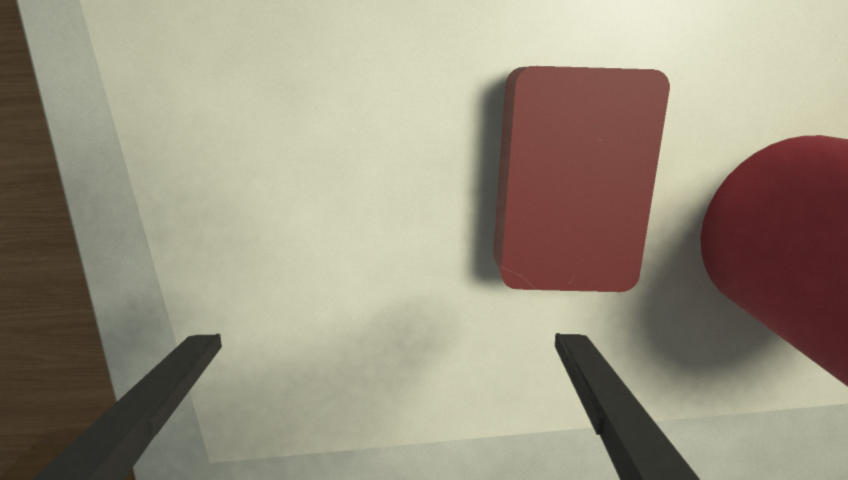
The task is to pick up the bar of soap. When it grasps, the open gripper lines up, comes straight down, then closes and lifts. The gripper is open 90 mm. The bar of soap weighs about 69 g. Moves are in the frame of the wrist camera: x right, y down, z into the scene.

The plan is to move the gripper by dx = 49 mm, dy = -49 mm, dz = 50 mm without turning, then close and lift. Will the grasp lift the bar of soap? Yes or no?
Yes
